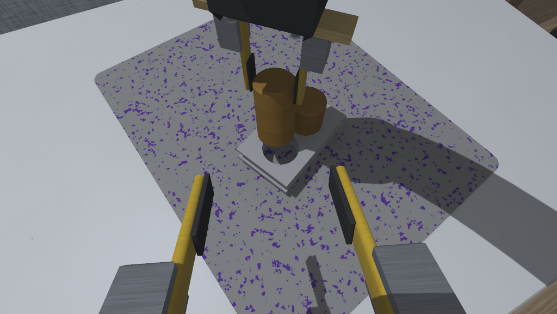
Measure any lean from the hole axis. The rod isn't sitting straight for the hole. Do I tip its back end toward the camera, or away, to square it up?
Toward

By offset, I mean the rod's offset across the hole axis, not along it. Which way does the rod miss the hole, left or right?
left

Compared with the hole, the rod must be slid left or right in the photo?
Right

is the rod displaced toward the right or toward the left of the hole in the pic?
toward the left

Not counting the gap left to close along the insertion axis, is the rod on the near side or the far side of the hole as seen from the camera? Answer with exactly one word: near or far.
far

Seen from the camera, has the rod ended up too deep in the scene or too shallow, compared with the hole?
Too deep

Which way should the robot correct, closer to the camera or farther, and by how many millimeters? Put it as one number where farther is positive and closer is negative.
-7 mm
